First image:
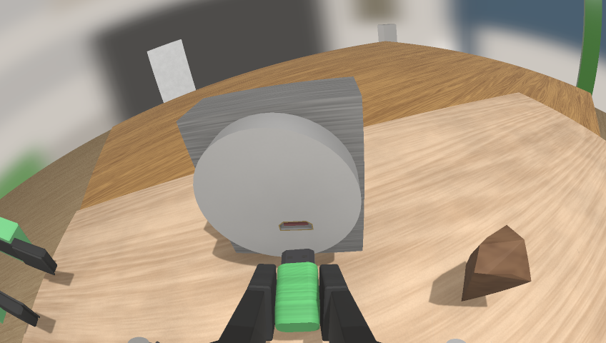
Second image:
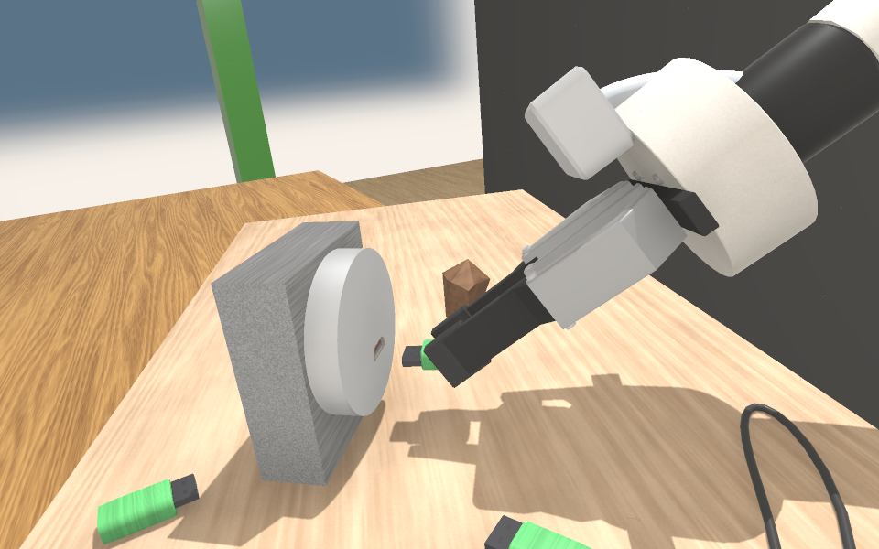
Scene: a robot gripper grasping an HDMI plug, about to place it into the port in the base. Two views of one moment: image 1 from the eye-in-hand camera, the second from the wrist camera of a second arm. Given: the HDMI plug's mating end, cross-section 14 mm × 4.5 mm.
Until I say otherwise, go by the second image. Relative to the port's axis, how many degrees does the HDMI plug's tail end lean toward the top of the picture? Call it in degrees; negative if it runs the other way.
2.9

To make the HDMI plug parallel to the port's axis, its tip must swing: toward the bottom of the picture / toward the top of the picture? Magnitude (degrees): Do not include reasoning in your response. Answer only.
2.9° up

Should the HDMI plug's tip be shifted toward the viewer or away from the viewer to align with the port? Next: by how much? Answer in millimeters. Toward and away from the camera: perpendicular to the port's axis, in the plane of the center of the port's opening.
3.7 mm toward

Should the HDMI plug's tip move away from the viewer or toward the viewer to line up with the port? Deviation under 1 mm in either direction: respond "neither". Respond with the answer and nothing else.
toward

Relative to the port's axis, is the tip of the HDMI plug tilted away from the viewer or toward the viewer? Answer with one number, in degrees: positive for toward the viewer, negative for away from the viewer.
4.5

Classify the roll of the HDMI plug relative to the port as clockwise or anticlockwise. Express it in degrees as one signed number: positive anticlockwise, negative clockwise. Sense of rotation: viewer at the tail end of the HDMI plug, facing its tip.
-1.9

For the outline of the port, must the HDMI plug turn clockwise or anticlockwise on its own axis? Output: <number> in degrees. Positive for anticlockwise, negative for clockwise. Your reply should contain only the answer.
1.9
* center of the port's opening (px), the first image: (295, 225)
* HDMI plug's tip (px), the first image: (298, 252)
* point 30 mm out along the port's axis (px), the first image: (287, 283)
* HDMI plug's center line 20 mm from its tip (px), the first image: (297, 292)
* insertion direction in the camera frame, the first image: [0.10, -0.58, 0.81]
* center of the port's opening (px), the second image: (379, 347)
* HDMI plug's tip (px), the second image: (404, 355)
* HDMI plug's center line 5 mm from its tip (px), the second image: (414, 354)
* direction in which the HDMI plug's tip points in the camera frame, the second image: [-0.99, 0.04, 0.13]
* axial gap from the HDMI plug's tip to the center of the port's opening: 11.3 mm
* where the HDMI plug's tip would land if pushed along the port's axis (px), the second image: (381, 354)
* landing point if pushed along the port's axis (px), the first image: (300, 232)
